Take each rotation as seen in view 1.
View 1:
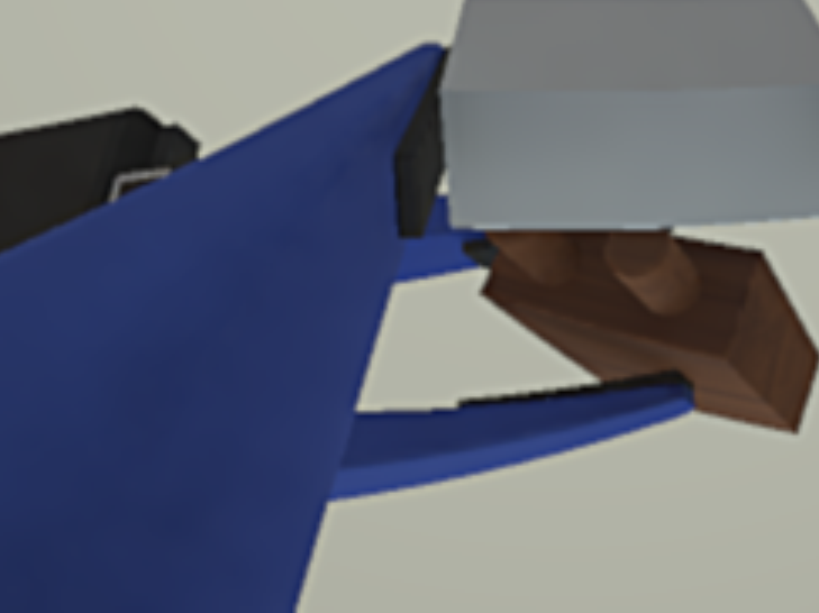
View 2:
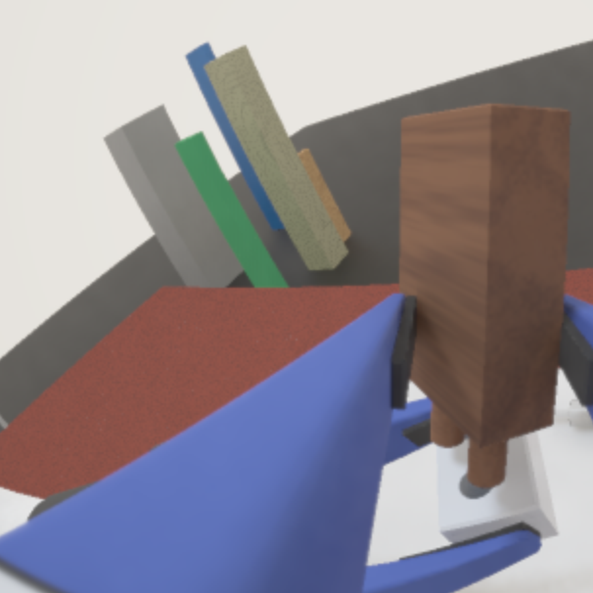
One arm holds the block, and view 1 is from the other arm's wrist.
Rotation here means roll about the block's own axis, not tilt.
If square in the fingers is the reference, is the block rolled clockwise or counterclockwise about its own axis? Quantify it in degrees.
clockwise, 25.9°
